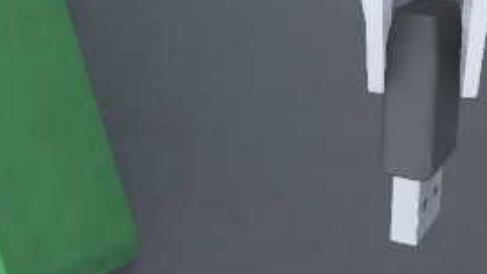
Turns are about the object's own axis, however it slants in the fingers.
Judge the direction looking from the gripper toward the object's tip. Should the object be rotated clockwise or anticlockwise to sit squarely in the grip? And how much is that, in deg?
Anticlockwise, 19.0°

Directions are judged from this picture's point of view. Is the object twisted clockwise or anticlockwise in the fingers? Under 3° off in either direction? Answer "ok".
Clockwise
